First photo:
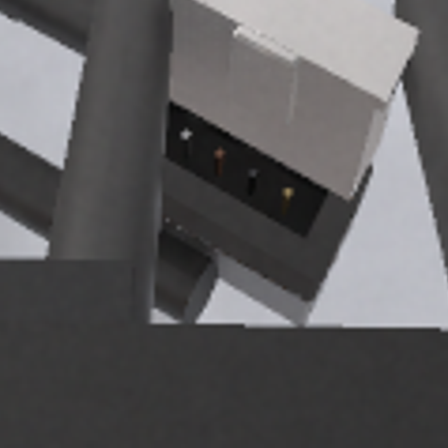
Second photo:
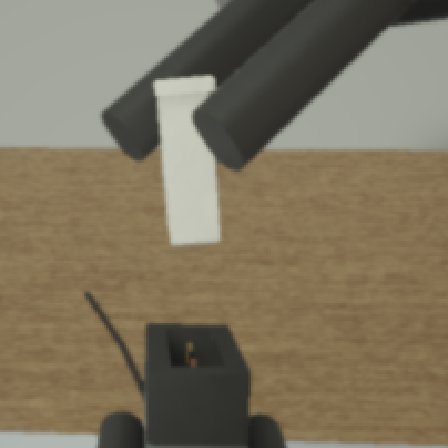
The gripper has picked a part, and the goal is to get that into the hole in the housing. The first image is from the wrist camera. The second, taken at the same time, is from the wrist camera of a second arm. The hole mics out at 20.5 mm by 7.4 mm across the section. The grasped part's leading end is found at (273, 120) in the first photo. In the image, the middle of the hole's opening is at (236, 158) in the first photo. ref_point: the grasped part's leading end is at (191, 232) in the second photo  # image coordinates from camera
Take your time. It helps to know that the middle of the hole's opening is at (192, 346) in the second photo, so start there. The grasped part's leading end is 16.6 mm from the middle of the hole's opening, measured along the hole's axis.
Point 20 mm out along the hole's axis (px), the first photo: (242, 95)
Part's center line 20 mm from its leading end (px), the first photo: (288, 19)
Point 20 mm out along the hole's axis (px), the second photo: (196, 211)
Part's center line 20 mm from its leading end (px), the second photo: (181, 95)
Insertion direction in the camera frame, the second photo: [-0.02, 0.99, 0.15]
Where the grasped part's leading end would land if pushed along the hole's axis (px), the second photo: (188, 340)
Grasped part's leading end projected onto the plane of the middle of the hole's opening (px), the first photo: (265, 171)
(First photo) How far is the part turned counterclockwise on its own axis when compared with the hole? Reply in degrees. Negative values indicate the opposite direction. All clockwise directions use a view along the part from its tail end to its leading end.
-1.0
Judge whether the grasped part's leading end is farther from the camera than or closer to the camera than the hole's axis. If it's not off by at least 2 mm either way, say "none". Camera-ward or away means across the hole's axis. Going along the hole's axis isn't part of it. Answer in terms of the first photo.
none
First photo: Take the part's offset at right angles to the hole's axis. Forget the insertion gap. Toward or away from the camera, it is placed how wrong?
Too much toward the camera
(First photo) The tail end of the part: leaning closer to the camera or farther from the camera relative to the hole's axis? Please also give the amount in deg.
Farther, 6.5°
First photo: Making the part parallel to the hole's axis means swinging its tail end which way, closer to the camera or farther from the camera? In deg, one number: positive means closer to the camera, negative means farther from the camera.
6.5
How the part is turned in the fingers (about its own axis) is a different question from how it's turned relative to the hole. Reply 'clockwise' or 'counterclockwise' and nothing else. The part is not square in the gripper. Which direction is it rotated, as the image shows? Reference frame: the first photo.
clockwise
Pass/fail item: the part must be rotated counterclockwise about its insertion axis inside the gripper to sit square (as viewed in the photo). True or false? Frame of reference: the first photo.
True
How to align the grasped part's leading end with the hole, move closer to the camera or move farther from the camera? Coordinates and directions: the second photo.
Closer
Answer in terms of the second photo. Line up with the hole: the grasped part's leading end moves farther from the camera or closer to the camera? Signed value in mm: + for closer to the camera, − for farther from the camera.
3
